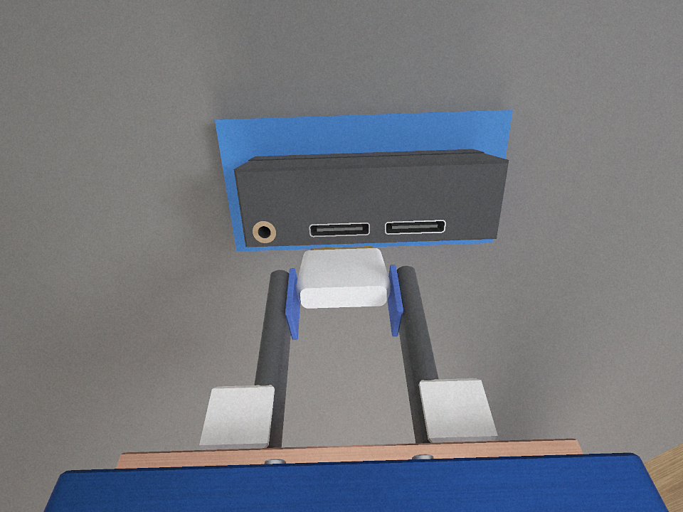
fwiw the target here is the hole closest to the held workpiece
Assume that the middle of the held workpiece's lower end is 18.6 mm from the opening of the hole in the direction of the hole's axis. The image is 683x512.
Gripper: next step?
Move the held workpiece 0.9 mm left and 5.0 mm toward the camera. Then guide it straight in.
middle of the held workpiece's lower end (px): (342, 251)
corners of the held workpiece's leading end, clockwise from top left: (310, 247), (373, 245), (373, 255), (311, 257)
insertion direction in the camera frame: [-0.01, -0.39, 0.92]
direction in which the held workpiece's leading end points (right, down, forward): [-0.01, -0.39, 0.92]
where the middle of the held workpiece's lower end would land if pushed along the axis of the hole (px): (341, 238)
